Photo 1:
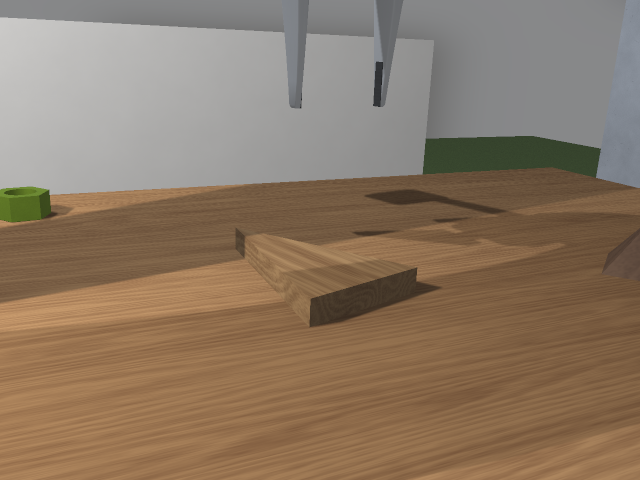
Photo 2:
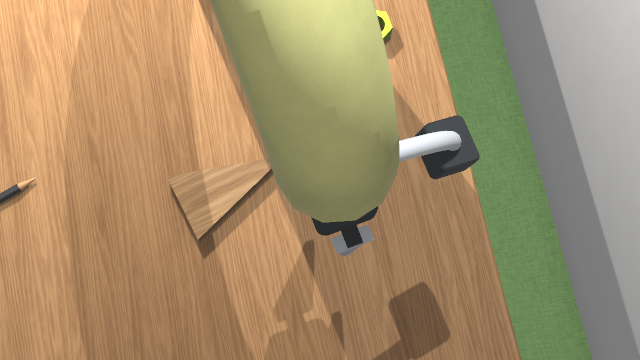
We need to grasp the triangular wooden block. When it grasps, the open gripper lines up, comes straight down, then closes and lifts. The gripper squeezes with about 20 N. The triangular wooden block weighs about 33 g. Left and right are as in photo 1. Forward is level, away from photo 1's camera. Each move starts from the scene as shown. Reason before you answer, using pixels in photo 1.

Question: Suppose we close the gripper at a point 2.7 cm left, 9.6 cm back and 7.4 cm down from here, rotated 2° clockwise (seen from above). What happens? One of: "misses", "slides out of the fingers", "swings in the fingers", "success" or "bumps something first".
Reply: Open fingertips: (237, 264) and (338, 248)
Their height above the table: 0.8 cm
Way in: clear.
The fingers overlap it by 0.6 cm from their tips.
Width at the pads: 3.2 cm
Once gripped, the pads press on it about 20° from head-on.
Weight: about 33 g
Center of mass: (316, 273), 2.7 cm horizontally from the middle of where it's gripped
The pads can hold that.
Answer: success

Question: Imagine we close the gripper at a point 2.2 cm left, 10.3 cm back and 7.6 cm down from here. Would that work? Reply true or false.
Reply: Open fingertips: (245, 273) and (345, 255)
Their height above the table: 0.6 cm
Way in: clear.
The fingers overlap it by 0.7 cm from their tips.
Width at the pads: 3.8 cm
Once gripped, the pads press on it about 20° from head-on.
Weight: about 33 g
Center of mass: (316, 273), 1.9 cm horizontally from the middle of where it's gripped
The pads can hold that.
Answer: true

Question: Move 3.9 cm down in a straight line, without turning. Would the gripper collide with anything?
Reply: Path of the gripper's tip: (339, 107) to (336, 164)
Height above the table: 8.3 cm to 4.3 cm
Nothing is in the way.
Answer: No.

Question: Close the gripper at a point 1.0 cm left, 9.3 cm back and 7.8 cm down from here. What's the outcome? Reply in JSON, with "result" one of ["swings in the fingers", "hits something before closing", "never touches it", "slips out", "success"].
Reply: Open fingertips: (270, 269) and (365, 252)
Their height above the table: 0.5 cm
Way in: a finger hits the triangular wooden block at (274, 256).
Answer: {"result": "hits something before closing"}

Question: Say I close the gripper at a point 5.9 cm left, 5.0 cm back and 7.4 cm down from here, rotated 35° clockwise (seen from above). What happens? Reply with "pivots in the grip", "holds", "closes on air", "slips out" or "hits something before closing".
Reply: Open fingertips: (191, 227) and (293, 232)
Their height above the table: 0.9 cm
Way in: clear.
Between the pads: nothing. They close 0.8 cm to the side of it.
Answer: closes on air

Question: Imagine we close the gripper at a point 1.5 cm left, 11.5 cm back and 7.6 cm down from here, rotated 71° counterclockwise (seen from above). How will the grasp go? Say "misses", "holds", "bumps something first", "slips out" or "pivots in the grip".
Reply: Open fingertips: (297, 252) and (327, 293)
Their height above the table: 0.6 cm
Way in: a finger hits the triangular wooden block at (335, 280).
Answer: bumps something first
